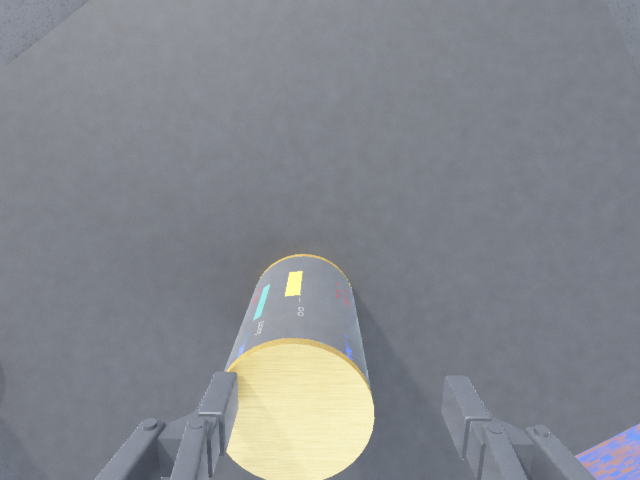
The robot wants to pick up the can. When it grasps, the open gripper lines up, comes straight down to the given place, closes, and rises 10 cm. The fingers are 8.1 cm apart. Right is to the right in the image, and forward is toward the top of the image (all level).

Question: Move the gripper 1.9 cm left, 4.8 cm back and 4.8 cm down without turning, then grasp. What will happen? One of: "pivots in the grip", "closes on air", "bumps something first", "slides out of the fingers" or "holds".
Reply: slides out of the fingers

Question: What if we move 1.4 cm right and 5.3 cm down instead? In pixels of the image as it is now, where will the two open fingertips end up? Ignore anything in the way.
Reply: (283, 331) and (443, 333)

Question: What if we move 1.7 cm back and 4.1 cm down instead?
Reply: (254, 373) and (419, 376)

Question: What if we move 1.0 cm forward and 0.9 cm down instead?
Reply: (241, 356) and (438, 360)

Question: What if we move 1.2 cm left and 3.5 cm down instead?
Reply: (225, 348) and (398, 351)
